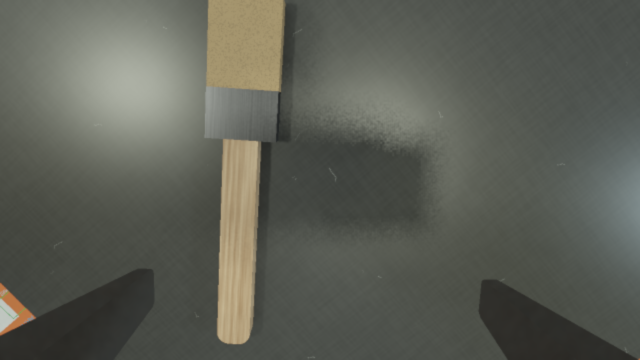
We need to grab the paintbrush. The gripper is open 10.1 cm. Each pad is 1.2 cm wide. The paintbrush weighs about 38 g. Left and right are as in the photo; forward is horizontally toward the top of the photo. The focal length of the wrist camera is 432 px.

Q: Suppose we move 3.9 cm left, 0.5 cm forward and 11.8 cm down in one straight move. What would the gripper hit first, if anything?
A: The table

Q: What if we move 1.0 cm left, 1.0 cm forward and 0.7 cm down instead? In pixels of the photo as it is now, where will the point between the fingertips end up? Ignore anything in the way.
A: (287, 251)
